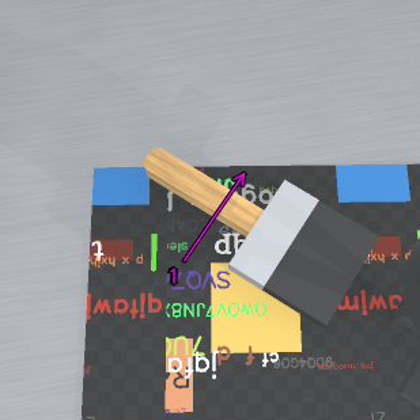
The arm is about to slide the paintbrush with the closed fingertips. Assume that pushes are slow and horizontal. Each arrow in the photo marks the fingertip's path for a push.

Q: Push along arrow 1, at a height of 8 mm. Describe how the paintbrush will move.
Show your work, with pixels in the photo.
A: The push goes from (184, 260) to (244, 173).
In the photo, it goes mostly up.
The center of mass is at (271, 233).
The push's line passes left of the center of mass.
Pushing up, left of the center of mass, turns it clockwise.
Answer: It slides, and turns clockwise by about 30° (seen from above).
